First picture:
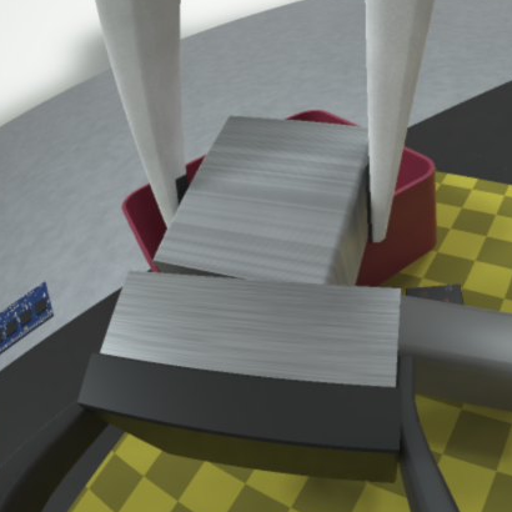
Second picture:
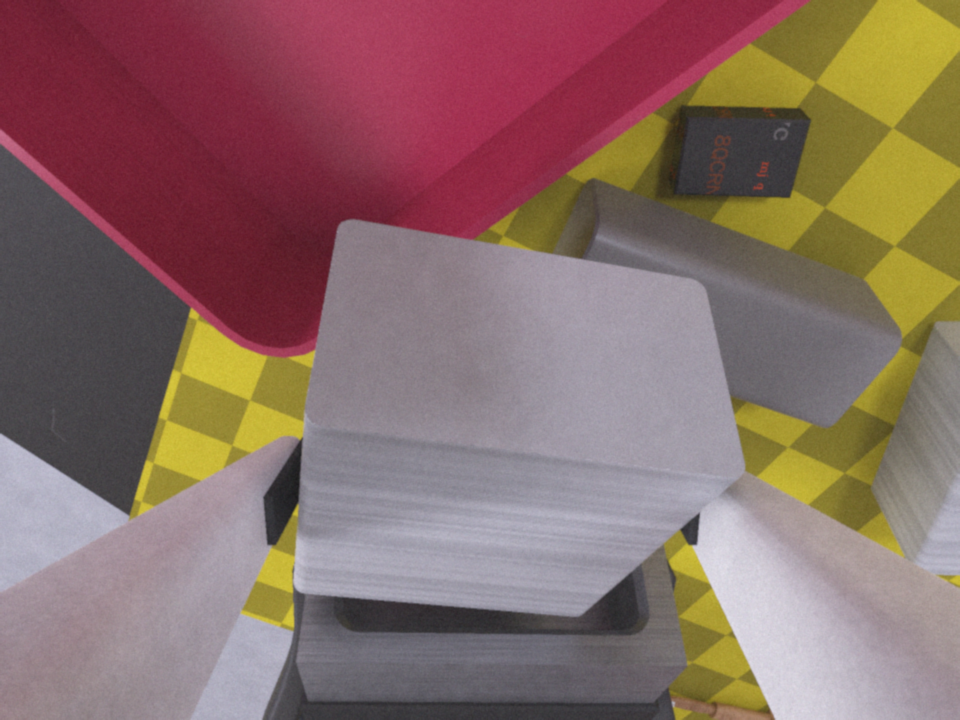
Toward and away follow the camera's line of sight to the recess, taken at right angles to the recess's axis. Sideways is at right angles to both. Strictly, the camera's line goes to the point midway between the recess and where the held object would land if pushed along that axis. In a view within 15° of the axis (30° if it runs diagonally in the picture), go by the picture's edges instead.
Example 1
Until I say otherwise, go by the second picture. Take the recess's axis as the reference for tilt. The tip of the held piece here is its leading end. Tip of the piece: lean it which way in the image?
Right
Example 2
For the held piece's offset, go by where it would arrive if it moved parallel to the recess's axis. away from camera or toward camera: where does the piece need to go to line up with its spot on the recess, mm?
away from camera, 2 mm
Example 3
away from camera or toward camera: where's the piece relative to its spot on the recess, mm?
toward camera, 2 mm
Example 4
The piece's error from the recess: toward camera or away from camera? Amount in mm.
Toward camera, 2 mm.
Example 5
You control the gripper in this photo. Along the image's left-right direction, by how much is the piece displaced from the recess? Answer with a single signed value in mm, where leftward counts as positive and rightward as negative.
+10 mm
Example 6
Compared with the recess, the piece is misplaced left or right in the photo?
Left
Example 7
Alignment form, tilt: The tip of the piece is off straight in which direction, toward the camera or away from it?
The tip is off straight by 3° away from the camera.
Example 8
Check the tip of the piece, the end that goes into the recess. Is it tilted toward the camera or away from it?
Away from it
